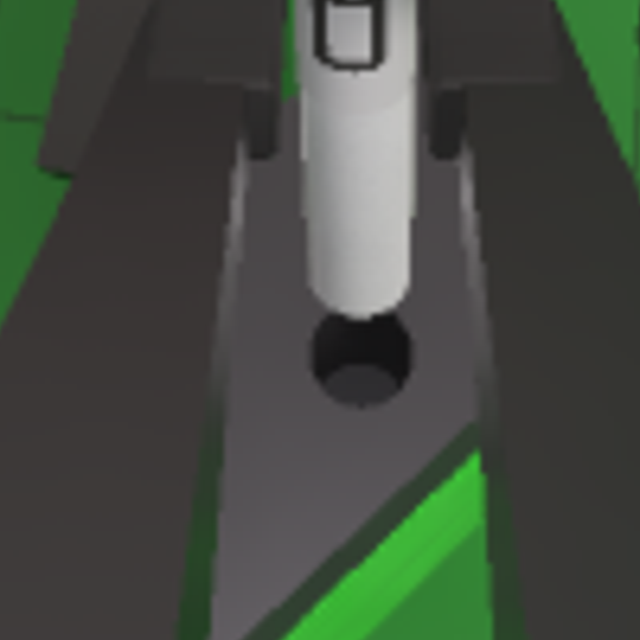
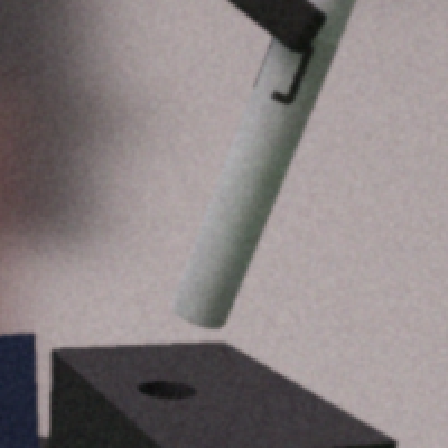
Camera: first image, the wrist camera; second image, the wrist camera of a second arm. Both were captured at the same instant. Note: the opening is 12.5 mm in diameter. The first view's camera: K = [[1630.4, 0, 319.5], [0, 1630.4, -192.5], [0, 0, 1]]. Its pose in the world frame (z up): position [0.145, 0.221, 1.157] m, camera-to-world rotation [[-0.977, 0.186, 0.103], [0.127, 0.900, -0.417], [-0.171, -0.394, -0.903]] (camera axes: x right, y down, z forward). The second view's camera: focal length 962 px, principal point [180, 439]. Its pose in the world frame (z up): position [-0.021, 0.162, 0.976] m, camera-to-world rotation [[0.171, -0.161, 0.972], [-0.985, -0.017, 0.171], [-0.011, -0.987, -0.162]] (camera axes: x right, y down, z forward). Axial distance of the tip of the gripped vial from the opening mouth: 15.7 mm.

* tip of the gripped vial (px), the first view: [359, 275]
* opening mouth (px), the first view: [361, 354]
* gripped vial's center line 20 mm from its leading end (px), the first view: [357, 170]
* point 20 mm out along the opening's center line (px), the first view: [362, 311]
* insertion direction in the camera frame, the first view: [0.02, 0.52, 0.85]
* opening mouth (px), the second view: [167, 390]
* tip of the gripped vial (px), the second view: [197, 318]
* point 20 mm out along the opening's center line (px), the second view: [174, 293]
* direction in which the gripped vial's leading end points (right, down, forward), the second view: [-0.35, 0.85, 0.39]
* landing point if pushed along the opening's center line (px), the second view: [191, 393]
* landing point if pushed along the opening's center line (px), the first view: [358, 311]

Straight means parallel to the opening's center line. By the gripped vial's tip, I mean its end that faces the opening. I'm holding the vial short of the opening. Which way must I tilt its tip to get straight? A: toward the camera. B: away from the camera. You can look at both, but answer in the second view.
A

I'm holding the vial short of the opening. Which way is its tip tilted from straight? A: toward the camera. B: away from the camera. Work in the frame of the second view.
B

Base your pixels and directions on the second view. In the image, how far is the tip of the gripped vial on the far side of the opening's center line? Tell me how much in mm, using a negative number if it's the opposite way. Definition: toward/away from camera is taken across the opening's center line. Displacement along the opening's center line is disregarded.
-1.1

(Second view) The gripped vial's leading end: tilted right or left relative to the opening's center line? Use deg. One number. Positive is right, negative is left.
-16

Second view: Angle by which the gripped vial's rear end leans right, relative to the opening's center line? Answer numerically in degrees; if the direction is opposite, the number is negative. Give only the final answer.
16

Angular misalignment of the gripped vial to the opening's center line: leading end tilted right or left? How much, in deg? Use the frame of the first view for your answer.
1 degree right
